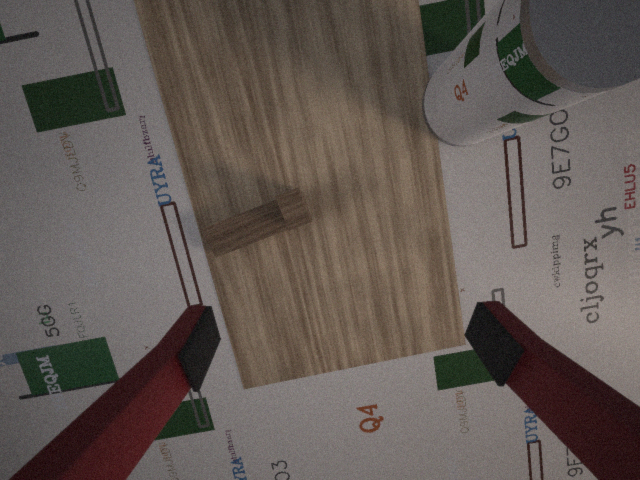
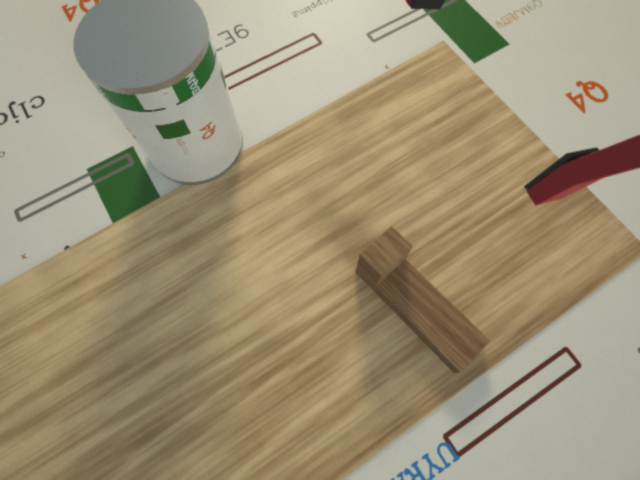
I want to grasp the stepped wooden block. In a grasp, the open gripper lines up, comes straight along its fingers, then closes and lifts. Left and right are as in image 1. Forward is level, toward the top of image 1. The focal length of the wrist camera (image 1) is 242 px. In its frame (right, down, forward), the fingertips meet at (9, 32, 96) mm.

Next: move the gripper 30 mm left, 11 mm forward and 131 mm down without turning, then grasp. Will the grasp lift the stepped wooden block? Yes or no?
No
